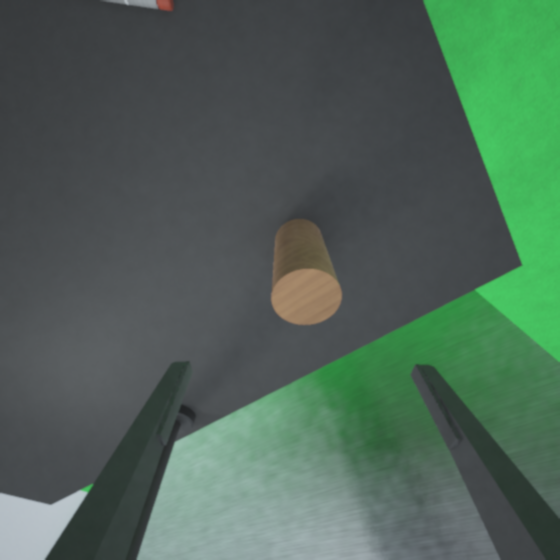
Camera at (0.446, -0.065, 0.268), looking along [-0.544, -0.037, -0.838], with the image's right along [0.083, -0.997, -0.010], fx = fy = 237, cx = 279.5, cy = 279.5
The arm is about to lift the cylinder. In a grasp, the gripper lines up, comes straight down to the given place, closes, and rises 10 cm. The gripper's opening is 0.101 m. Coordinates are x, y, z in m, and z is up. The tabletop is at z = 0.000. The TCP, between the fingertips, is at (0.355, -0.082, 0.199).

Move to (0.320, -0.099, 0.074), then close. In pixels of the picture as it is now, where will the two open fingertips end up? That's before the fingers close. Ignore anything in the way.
(254, 281) and (358, 283)

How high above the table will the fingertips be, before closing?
0.074 m

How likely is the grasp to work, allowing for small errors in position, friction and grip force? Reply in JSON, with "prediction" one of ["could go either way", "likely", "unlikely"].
{"prediction": "likely"}

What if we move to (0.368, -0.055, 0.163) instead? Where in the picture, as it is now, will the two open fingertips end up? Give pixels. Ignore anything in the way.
(160, 292) and (344, 294)

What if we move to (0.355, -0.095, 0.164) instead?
(234, 317) and (407, 319)

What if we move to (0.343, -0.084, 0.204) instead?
(195, 392) and (412, 395)

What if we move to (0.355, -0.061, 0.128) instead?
(194, 279) and (337, 280)
